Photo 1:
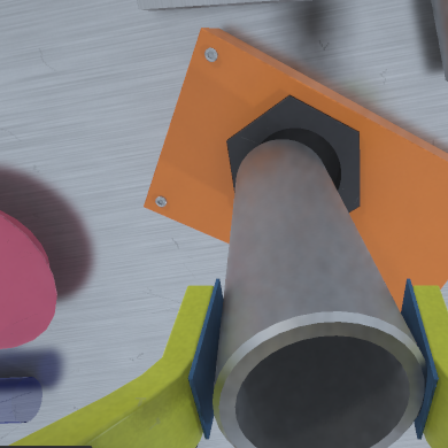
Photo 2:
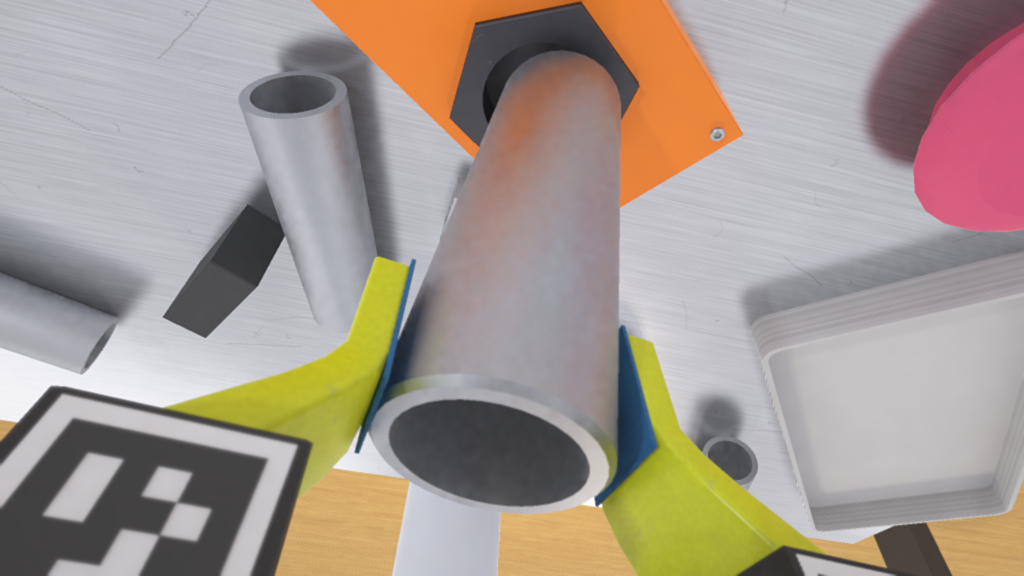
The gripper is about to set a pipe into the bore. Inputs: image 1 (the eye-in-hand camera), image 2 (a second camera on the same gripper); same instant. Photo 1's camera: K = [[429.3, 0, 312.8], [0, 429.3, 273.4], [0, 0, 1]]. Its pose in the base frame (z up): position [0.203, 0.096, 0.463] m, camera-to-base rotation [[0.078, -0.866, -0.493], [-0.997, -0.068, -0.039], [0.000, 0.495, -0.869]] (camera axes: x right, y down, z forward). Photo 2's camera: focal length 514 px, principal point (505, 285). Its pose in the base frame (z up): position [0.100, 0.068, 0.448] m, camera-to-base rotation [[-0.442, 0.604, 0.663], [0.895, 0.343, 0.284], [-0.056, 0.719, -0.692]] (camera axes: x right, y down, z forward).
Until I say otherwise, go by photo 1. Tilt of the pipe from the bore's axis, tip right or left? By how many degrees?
left, 7 degrees
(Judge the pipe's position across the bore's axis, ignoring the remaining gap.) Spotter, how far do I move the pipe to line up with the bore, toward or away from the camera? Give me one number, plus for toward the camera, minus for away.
+2.8 mm
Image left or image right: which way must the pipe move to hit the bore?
Image right
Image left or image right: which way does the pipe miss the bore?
Image left
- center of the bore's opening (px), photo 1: (295, 175)
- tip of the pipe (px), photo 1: (282, 186)
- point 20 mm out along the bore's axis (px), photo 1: (293, 194)
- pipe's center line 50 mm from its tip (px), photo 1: (295, 252)
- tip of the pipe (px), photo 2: (559, 113)
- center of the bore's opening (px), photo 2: (541, 103)
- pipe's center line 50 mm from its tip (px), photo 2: (535, 226)
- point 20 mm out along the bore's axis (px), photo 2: (540, 142)
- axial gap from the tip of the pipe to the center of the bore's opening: 6.0 mm
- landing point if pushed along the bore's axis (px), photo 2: (559, 102)
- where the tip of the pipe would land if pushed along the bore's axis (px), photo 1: (283, 181)
